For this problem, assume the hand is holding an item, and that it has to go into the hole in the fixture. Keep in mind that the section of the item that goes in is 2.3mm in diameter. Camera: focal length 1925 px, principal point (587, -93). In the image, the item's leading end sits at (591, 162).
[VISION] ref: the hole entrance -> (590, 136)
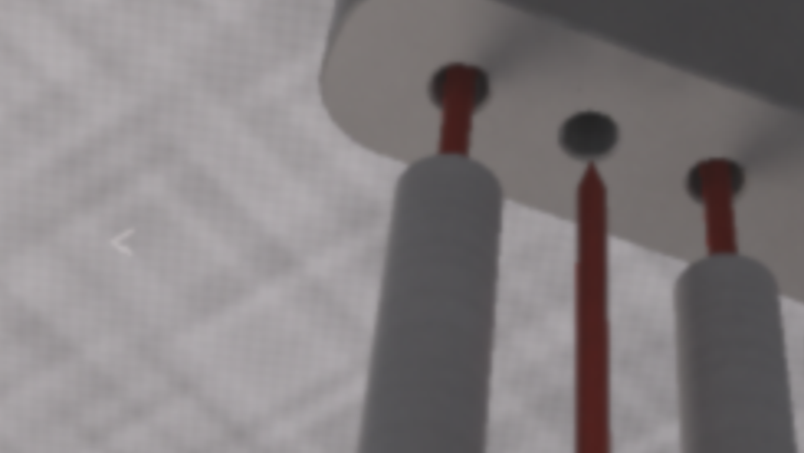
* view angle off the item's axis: 38°
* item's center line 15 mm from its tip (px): (592, 301)
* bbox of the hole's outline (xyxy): [561, 113, 619, 159]
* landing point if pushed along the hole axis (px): (591, 115)
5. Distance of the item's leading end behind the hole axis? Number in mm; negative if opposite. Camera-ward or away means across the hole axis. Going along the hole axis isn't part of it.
-2
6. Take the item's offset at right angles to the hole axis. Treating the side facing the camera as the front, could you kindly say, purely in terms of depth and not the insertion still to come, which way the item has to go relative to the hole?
Toward the back
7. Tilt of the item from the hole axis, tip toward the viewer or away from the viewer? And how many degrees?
0°
